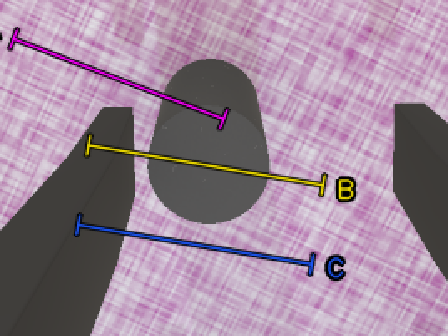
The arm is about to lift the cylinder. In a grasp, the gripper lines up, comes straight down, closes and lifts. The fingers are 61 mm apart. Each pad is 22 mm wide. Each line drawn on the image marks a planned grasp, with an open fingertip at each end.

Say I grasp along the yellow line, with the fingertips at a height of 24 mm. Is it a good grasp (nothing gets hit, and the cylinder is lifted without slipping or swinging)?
Yes
